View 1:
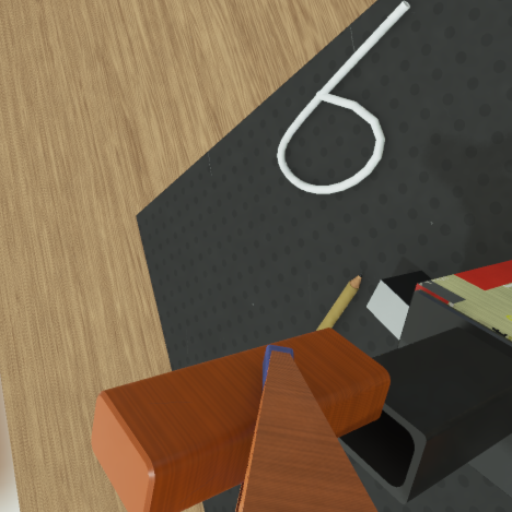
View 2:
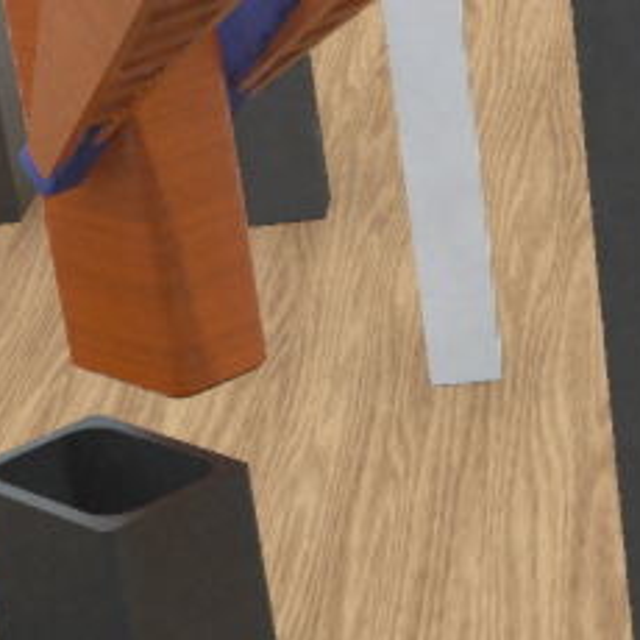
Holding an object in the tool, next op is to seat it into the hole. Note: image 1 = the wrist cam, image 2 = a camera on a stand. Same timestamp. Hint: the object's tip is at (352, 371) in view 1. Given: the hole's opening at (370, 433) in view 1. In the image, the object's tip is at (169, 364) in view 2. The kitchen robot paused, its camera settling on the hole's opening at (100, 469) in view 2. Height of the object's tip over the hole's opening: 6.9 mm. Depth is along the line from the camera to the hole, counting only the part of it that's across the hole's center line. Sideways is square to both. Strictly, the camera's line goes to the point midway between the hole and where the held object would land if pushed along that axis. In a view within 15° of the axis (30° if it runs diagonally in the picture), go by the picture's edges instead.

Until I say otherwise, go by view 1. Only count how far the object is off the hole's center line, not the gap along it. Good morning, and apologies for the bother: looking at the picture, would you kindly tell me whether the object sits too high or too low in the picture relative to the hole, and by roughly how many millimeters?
Too high, by 18 mm
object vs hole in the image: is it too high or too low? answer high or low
high
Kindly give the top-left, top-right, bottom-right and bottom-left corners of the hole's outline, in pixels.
(342, 377), (418, 438), (400, 494), (329, 428)
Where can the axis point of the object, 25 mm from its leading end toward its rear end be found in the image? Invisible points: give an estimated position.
(292, 393)
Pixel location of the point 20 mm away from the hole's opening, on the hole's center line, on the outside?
(326, 455)
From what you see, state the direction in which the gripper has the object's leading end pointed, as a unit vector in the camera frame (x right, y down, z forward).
[0.76, -0.03, 0.64]
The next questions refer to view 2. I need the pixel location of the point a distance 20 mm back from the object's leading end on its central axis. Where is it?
(145, 229)
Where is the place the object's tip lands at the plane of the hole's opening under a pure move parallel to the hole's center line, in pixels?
(176, 409)
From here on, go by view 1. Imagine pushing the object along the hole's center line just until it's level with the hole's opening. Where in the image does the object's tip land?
(366, 365)
